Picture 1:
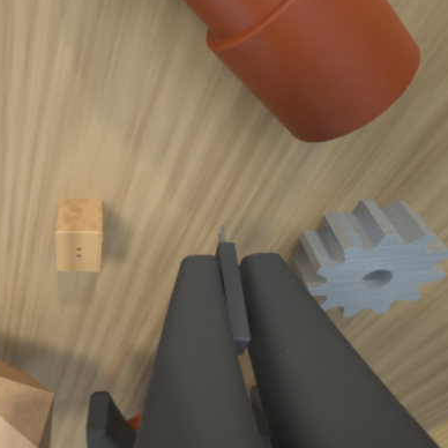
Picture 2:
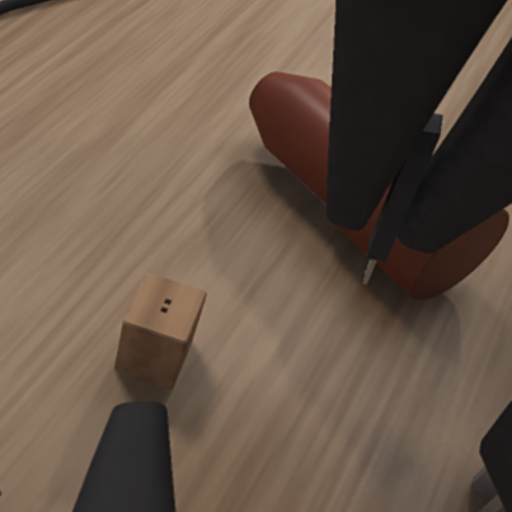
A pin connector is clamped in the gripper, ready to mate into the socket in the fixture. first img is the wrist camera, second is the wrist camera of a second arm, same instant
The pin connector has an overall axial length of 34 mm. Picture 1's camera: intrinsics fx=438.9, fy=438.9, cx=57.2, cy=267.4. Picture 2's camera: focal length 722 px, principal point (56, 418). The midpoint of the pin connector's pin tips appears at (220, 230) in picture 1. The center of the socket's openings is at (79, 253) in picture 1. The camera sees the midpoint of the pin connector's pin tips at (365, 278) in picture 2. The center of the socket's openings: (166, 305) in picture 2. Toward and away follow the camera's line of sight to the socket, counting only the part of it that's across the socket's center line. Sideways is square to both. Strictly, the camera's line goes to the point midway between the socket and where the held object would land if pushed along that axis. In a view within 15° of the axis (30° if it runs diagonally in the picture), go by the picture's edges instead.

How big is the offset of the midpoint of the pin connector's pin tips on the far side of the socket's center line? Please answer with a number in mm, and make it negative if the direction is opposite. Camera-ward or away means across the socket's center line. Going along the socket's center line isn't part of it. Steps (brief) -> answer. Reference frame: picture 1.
Picture 1: tip at (220, 230), socket at (79, 253)
Picture 2: tip at (365, 278), socket at (166, 305)
Let g be the gap along the axis, d the offset away from picture 1's camera, and s the offset to the right in picture 1
s ≈ 37.3 mm
In picture 1 it looks -7.0 mm out along the axis: 0.69 g + 0.71 d - 0.15 s = -7.0
In picture 2 it looks 13.9 mm out along the axis: 0.71 g - 0.7 d + 0.04 s = 13.9
Solving: g = 7.9 mm, d = -9.7 mm
Answer: -9.7
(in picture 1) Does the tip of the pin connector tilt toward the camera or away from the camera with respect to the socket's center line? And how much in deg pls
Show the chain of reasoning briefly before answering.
Tip at (220, 230)
30 mm back along its center line: (234, 331)
If it were straight, that would be at (250, 329)
The difference has a component of 1.7 px away from the camera
At about 3.01 px/mm, that's 1.7 / 3.01 = 0.6 mm
Its back end leans asin(0.6 / 30) = 1° that way, so its tip points toward the camera
Answer: 1 degree toward
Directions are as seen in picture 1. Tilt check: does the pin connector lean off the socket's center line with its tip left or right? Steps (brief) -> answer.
Tip at (220, 230)
30 mm back along its center line: (234, 331)
If it were straight, that would be at (250, 329)
The difference has a component of 15.1 px left
At about 5.33 px/mm, that's 15.1 / 5.33 = 2.8 mm
Its back end leans asin(2.8 / 30) = 5° that way, so its tip points right
Answer: right
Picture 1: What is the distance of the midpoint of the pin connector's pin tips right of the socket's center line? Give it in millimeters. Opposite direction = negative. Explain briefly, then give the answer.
Tip at (220, 230), socket at (79, 253)
Gap along the axis ≈ 8.0 mm
Pushed straight in, it lands at (214, 210)
Its miss has a component of 138.8 px right
Scale that way ≈ 3.72 px/mm
Offset = 138.8 / 3.72 = 37.3 mm
Answer: +37.3
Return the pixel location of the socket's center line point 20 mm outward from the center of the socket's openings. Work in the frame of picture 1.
(77, 306)
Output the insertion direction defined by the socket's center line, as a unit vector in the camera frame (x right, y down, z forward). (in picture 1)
[0.06, -0.71, 0.70]
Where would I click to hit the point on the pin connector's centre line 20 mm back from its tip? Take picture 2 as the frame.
(400, 193)
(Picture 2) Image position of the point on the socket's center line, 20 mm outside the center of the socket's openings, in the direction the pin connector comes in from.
(185, 227)
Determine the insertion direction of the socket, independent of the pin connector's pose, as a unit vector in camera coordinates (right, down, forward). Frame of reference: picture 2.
[-0.05, 0.58, 0.81]
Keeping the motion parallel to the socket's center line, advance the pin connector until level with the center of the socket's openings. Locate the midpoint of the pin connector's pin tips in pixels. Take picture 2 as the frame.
(350, 306)
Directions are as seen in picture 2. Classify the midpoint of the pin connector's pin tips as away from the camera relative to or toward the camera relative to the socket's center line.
away
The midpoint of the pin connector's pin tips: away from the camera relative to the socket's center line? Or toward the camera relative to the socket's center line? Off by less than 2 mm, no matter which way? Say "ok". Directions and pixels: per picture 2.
away
